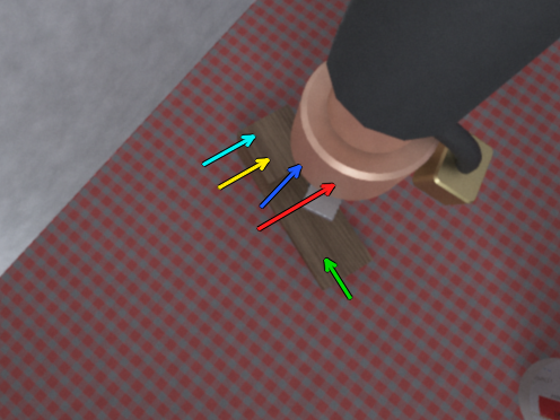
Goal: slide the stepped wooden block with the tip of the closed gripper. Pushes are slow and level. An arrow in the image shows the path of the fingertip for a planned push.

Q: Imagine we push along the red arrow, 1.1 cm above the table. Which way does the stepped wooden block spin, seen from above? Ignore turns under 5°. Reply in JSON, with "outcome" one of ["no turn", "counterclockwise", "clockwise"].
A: {"outcome": "counterclockwise"}

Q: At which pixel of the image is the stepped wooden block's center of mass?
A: (289, 177)

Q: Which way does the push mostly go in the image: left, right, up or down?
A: right
